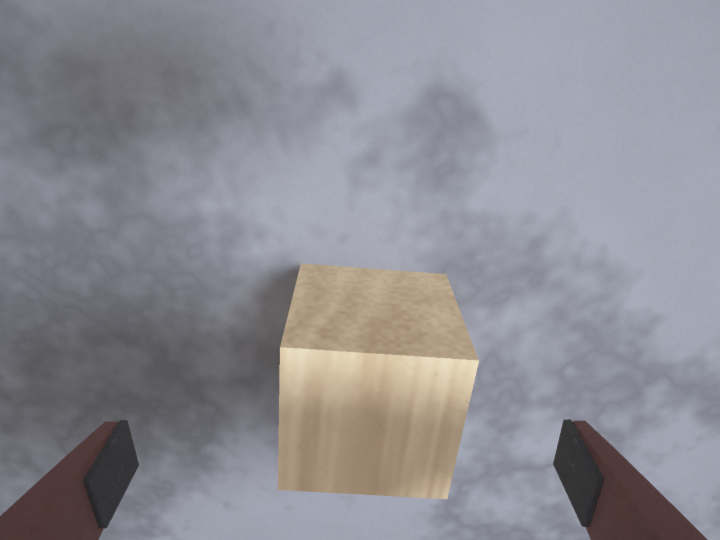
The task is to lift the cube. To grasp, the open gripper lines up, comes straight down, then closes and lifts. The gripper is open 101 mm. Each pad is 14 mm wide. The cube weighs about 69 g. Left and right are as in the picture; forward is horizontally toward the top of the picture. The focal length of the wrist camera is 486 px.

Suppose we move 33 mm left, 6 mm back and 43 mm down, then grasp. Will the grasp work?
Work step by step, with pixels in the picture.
Open fingertips: [90, 357] and [401, 356]
Their height above the table: 16 mm
Way in: a finger hits the cube at [419, 408].
Answer: No.

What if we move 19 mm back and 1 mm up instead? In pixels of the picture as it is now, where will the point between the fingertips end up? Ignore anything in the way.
[347, 500]

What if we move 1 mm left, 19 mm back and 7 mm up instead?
[343, 522]

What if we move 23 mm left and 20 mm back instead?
[255, 501]

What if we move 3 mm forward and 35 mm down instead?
[348, 346]

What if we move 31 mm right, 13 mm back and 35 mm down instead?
[448, 389]

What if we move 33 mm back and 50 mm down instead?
[350, 407]

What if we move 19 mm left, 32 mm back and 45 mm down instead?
[296, 414]
